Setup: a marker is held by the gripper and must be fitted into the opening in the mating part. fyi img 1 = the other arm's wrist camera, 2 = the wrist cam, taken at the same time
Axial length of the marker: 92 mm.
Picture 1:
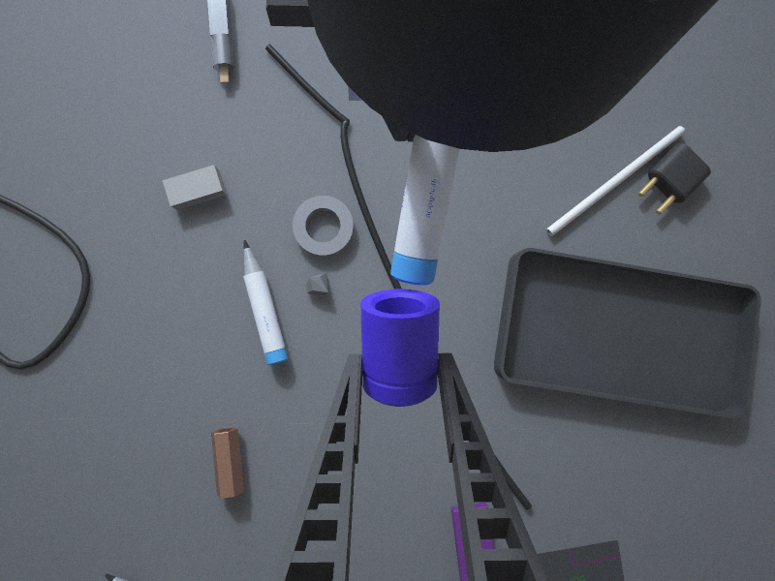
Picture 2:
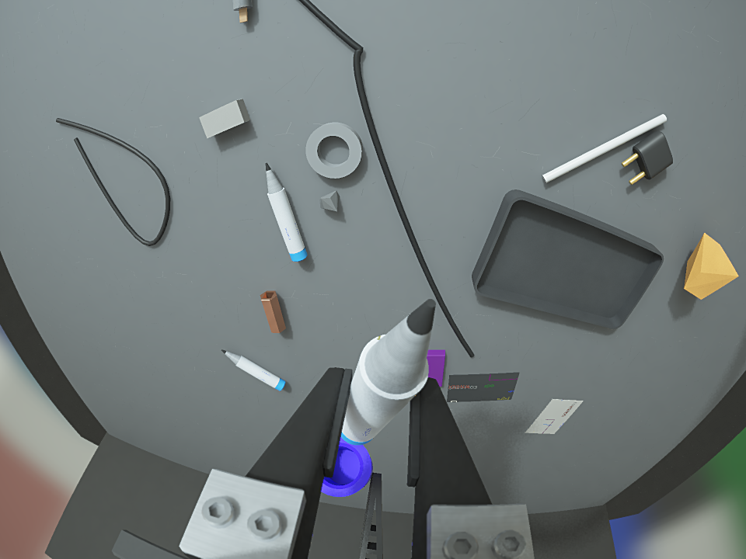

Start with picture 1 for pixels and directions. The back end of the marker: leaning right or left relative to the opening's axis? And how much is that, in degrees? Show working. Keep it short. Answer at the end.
Leading end at (411, 279)
30 mm back along its center line: (427, 192)
If it were straight, that would be at (412, 192)
The difference has a component of 15.2 px right
At about 3.05 px/mm, that's 15.2 / 3.05 = 5.0 mm
Its back end leans asin(5.0 / 30) = 10° that way, so its leading end points left
Final answer: Right, 10°
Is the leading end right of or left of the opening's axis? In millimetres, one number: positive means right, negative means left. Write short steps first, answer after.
Leading end at (411, 279), opening at (400, 302)
Gap along the axis ≈ 2.0 mm
Pushed straight in, it lands at (411, 285)
Its miss has a component of 11.5 px right
Scale that way ≈ 3.01 px/mm
Offset = 11.5 / 3.01 = 3.8 mm
Final answer: 3.8
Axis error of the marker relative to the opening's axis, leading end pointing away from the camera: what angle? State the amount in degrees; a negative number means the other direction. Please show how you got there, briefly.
Leading end at (411, 279)
30 mm back along its center line: (427, 192)
If it were straight, that would be at (412, 192)
The difference has a component of 1.4 px farther from the camera
At about 0.49 px/mm, that's 1.4 / 0.49 = 2.9 mm
Its back end leans asin(2.9 / 30) = 6° that way, so its leading end points closer to the camera
Final answer: -6
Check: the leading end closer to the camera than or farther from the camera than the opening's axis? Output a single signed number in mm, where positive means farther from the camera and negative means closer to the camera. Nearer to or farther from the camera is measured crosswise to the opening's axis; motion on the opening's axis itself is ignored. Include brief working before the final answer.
Leading end at (411, 279), opening at (400, 302)
Gap along the axis ≈ 2.0 mm
Pushed straight in, it lands at (411, 285)
Its miss has a component of 17.7 px farther from the camera
Scale that way ≈ 1.06 px/mm
Offset = 17.7 / 1.06 = 16.7 mm
Final answer: 16.7
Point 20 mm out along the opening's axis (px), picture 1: (400, 241)
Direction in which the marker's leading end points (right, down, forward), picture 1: [-0.16, 0.95, 0.26]
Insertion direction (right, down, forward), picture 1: [0.01, 0.94, 0.35]
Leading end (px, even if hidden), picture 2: (357, 426)
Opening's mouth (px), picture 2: (338, 465)
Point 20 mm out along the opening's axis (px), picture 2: (332, 464)
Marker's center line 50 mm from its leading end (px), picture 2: (380, 388)
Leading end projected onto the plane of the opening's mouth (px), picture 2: (357, 427)
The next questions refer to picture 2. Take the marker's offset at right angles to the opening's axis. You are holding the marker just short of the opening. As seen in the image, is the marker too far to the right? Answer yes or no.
Yes
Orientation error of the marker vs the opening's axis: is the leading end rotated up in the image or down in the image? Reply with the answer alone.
Down
